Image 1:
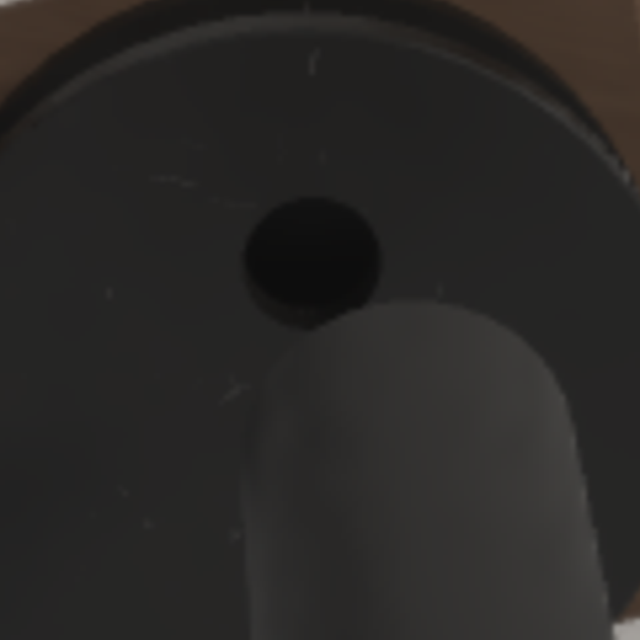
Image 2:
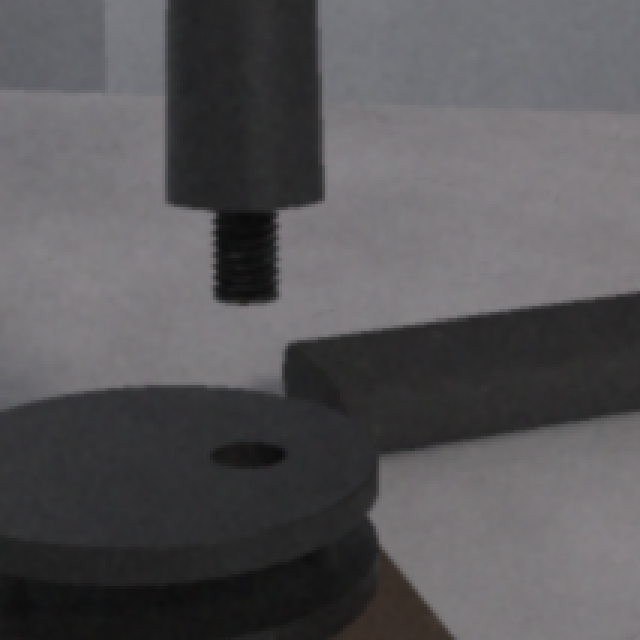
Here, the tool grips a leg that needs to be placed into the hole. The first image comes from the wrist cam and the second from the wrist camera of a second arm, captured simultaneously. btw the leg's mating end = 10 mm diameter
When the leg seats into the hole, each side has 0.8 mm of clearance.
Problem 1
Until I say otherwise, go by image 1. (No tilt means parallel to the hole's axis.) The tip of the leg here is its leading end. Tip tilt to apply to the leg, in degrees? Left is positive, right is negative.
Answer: +2°
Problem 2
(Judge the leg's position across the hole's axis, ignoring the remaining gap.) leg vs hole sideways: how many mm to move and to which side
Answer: 5 mm, left
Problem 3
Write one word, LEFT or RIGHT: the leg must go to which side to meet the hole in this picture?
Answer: LEFT
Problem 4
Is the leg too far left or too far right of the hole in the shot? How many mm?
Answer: Right, 5 mm
